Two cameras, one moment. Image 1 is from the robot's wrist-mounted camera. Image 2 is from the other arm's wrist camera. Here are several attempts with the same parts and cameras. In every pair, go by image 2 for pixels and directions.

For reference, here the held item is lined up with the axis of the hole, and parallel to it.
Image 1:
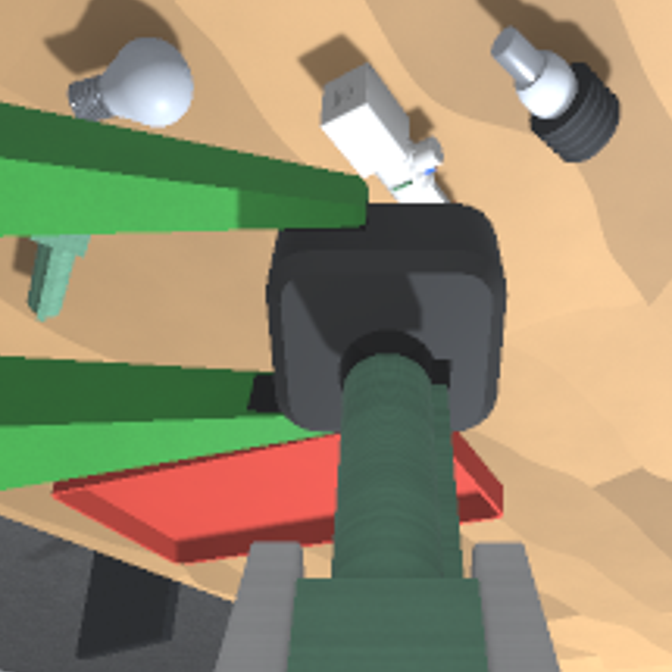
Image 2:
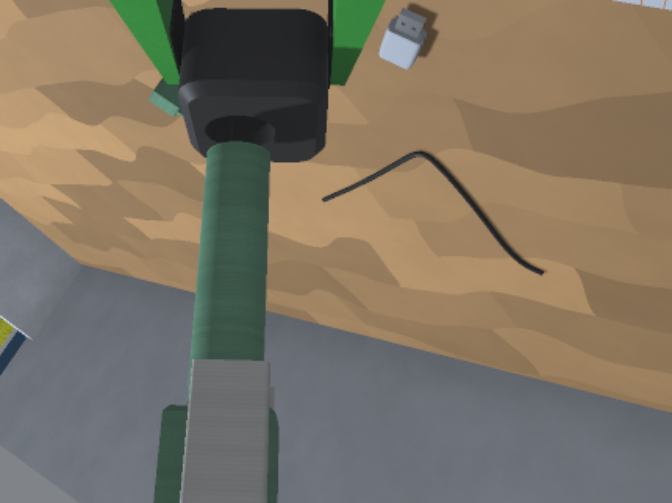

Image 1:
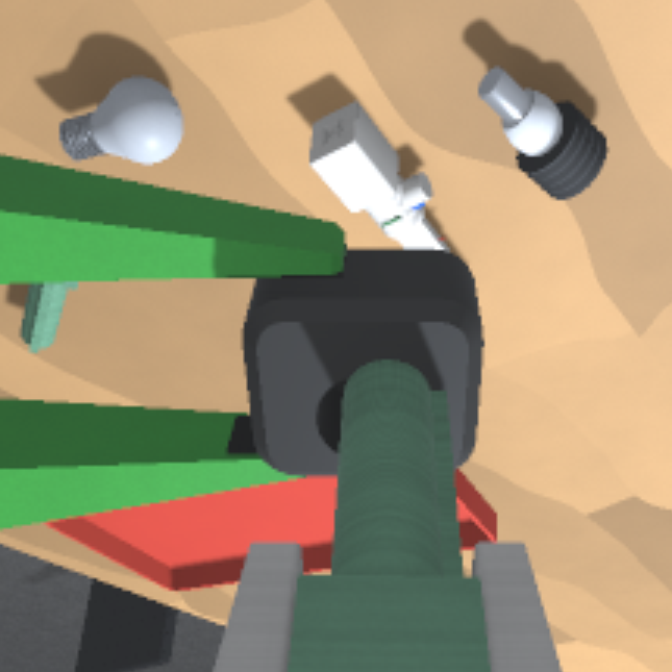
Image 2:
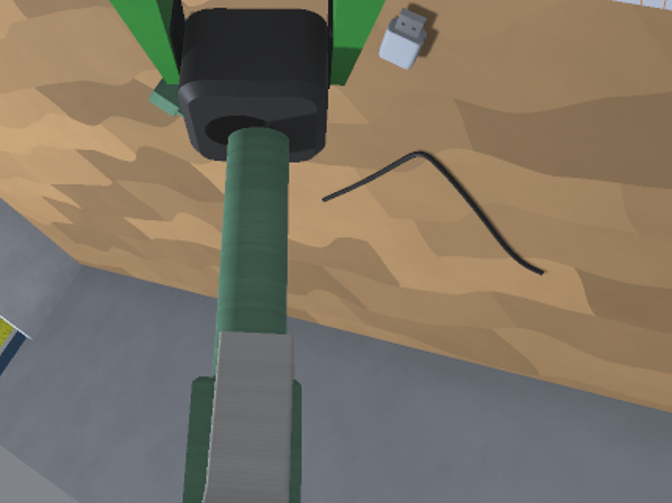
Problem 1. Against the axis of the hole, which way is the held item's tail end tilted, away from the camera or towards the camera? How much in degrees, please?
0.0 degrees
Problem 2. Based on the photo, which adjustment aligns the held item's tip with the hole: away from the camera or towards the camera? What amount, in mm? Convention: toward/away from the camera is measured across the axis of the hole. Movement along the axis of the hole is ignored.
3.1 mm towards
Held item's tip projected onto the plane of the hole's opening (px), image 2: [258, 139]
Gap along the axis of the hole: 0.5 mm

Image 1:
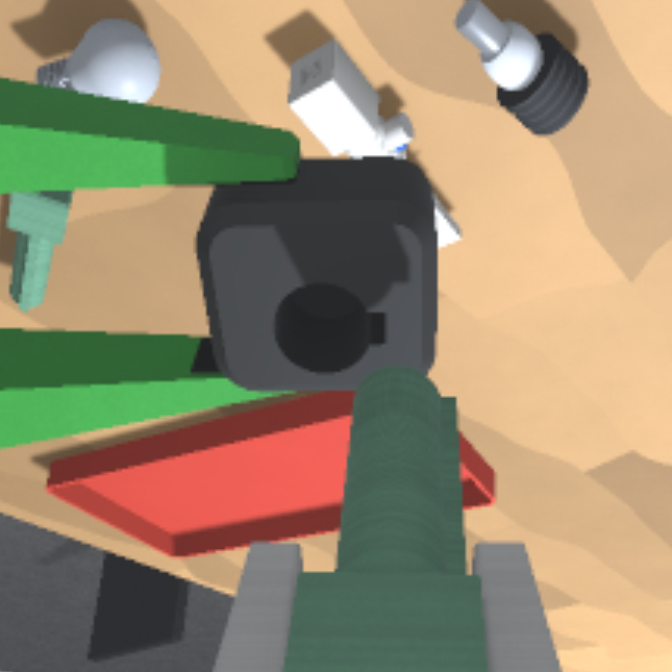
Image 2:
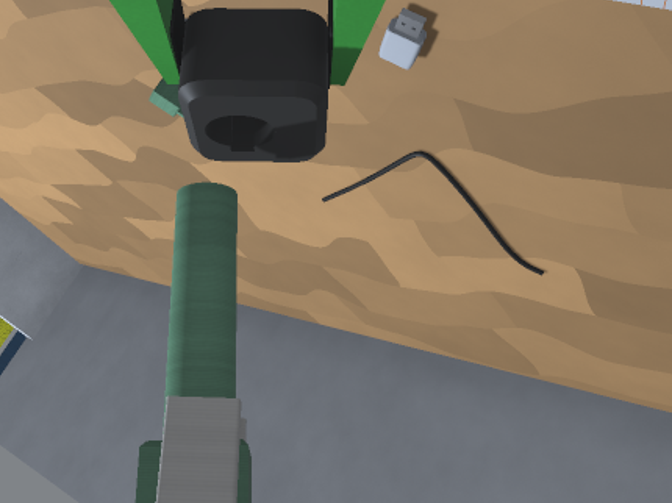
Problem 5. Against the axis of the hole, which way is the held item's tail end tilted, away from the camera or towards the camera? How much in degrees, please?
1.8 degrees towards
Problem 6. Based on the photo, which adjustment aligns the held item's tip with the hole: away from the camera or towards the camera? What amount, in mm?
12.1 mm towards
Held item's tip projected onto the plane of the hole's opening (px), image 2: [210, 153]
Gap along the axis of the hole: 9.9 mm
